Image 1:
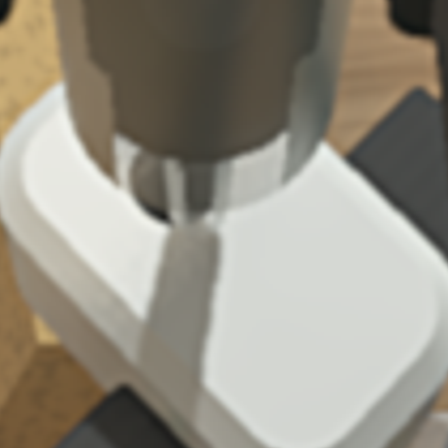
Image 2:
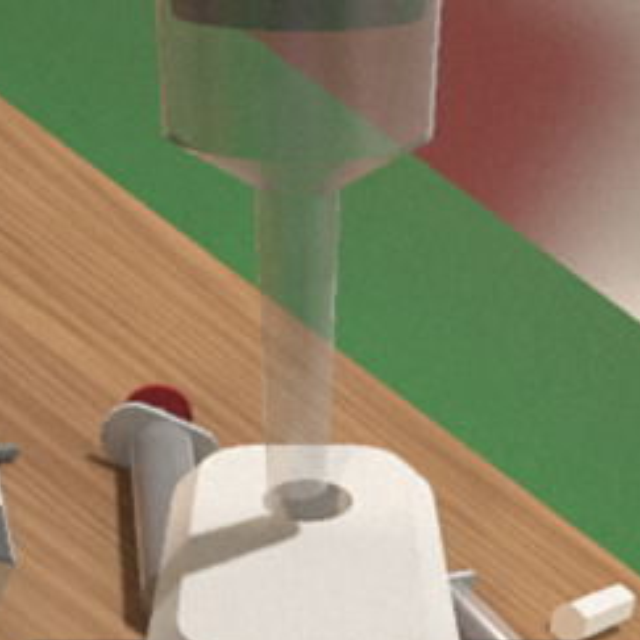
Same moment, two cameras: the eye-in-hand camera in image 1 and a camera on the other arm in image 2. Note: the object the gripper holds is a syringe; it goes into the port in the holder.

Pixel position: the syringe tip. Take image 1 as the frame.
(199, 205)
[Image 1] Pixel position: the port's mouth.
(176, 178)
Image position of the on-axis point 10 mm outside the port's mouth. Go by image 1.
(176, 129)
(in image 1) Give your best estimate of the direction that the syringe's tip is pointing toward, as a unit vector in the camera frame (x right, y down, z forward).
[-0.03, 0.52, 0.85]
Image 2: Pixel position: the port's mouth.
(307, 500)
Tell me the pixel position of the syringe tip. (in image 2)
(296, 485)
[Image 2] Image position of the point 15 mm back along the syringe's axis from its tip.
(297, 265)
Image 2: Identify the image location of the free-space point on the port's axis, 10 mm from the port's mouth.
(307, 367)
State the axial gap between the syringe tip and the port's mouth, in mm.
3 mm
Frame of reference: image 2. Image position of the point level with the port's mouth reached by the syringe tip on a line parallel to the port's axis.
(296, 520)
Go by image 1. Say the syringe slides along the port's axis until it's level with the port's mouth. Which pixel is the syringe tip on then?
(198, 217)
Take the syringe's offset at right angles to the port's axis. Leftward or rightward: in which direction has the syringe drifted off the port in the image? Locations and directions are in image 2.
Leftward
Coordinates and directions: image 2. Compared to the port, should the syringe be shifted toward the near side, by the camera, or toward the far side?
Toward the far side, 3 mm.
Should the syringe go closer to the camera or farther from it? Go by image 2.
Farther
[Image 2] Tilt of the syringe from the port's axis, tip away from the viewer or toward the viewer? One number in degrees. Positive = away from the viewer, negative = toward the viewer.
-1
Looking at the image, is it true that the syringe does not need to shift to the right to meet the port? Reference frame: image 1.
Yes
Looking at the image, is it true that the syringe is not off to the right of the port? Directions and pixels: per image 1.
No
